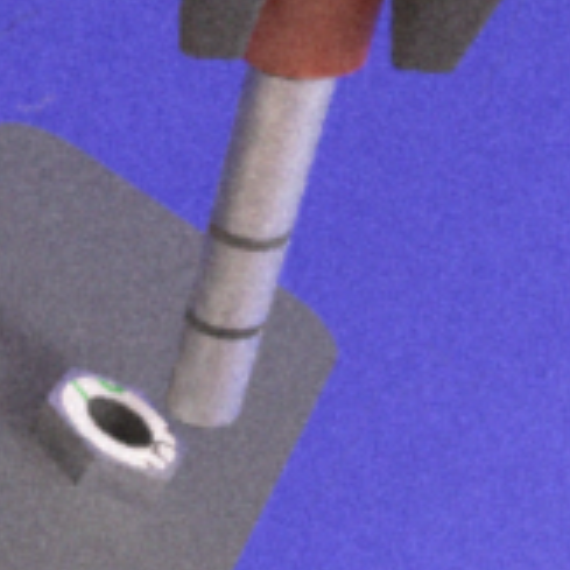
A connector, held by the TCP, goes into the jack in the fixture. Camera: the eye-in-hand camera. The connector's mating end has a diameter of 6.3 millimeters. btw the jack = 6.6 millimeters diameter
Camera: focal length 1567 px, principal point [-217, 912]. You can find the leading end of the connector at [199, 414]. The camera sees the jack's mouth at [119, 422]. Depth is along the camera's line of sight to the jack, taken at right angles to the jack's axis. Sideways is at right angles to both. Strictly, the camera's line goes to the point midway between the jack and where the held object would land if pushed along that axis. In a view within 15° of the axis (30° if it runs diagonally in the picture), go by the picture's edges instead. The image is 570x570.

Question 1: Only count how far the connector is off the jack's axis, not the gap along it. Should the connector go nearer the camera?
Yes
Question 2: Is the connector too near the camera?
No
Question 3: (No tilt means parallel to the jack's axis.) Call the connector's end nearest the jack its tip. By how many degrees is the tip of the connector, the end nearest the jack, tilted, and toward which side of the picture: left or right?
19° to the right
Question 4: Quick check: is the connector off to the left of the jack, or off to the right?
It's off to the right.
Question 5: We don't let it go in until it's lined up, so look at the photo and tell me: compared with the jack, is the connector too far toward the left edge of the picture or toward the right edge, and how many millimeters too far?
Toward the right edge, 5.1 mm
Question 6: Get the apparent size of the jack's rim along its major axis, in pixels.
79
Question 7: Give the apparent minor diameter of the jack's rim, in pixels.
38
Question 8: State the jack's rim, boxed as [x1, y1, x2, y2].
[84, 395, 153, 450]
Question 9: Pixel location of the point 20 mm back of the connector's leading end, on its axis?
[260, 186]
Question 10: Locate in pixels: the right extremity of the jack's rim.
[152, 445]
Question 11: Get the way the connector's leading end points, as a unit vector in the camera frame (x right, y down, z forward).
[-0.03, 0.62, 0.78]
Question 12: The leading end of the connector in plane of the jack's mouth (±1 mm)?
yes
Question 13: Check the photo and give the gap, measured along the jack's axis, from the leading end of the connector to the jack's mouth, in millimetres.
0.9
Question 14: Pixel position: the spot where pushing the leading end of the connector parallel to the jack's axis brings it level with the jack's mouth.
[192, 423]
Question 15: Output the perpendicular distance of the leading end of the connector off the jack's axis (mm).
9.0
